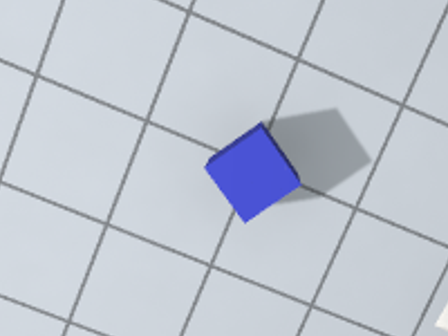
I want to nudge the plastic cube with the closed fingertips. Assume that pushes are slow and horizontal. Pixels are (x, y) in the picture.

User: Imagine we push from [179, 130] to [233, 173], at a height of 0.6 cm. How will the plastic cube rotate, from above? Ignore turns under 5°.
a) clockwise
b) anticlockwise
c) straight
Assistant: b
